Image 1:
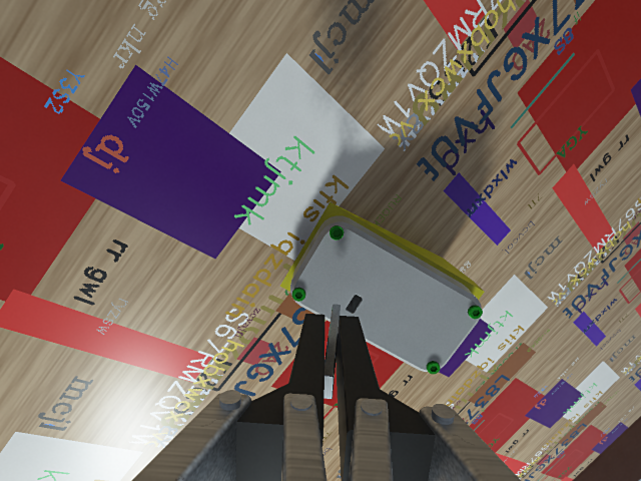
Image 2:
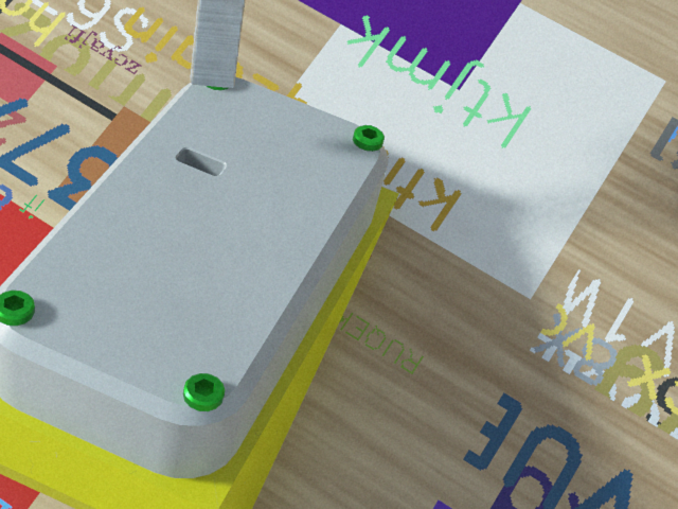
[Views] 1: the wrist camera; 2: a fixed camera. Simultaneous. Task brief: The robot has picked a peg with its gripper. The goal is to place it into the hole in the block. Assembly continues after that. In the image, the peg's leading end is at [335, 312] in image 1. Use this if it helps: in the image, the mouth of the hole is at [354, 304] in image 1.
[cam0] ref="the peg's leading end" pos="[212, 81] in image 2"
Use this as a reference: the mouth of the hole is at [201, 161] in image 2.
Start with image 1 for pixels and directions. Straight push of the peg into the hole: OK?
No. Swing the peg's back end 4° right, pivoting on its tip. Turn it 27° clockwise, as seen from its back end. Move the peg 7.9 mm right and 2.3 mm farther from the camera. Then push it straight in.
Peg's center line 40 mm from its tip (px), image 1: [329, 371]
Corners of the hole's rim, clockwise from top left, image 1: [355, 294], [363, 298], [353, 313], [345, 309]
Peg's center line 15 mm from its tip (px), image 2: [220, 5]
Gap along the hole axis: 11.5 mm
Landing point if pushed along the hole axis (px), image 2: [205, 132]
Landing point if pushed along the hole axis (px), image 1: [335, 301]
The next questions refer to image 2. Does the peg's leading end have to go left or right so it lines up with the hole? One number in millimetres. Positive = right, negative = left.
-0.1
